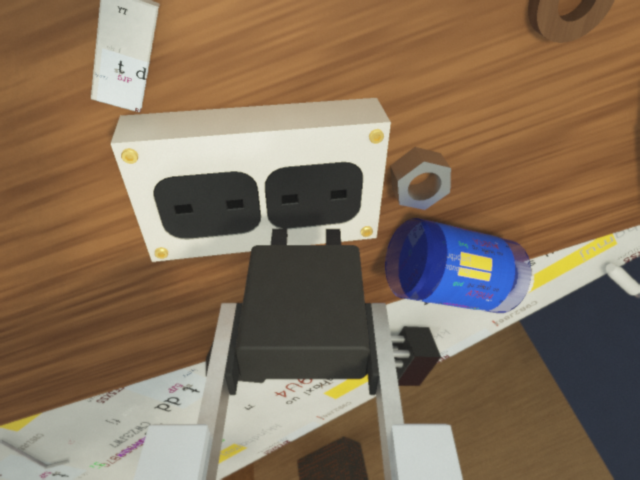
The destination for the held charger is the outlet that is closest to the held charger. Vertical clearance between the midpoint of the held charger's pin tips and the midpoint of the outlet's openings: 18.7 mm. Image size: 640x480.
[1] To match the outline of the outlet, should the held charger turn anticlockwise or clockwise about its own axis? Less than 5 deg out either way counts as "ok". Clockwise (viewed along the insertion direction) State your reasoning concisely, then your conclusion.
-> Across its tip, its midline runs from [272, 231] to [340, 231]
Matched to the outlet, that would run from [272, 231] to [340, 231]
So it's rolled about 0°
Answer: ok
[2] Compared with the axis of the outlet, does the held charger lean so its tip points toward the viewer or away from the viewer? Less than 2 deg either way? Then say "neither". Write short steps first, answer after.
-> Tip at [306, 231]
50 mm back along its center line: [303, 328]
If it were straight, that would be at [326, 328]
The difference has a component of 4.2 px toward the viewer
At about 1.77 px/mm, that's 4.2 / 1.77 = 2.4 mm
Its tail end leans asin(2.4 / 50) = 3° that way, so its tip points away from the viewer
Answer: Away
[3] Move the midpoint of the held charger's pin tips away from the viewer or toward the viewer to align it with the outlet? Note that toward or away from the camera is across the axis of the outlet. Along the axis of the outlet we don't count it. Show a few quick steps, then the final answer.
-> Tip at [306, 231], outlet at [314, 197]
Gap along the axis ≈ 18.7 mm
Pushed straight in, it lands at [300, 203]
Its miss has a component of 3.2 px away from the viewer
Scale that way ≈ 1.76 px/mm
Offset = 3.2 / 1.76 = 1.8 mm
Answer: Toward
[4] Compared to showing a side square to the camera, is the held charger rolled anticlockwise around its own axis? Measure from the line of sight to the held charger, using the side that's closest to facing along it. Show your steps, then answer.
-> Across its tip, its midline runs from [272, 231] to [340, 231]
Square to the camera, that would run from [272, 230] to [340, 232]
So it's rolled about 2° anticlockwise
Answer: Yes
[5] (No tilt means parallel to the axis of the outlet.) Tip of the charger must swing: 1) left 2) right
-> 1
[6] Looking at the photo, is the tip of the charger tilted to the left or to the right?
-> To the right.
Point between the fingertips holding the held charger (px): [304, 313]
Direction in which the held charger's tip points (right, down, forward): [0.00, -0.66, 0.75]
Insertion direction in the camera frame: [-0.16, -0.67, 0.72]
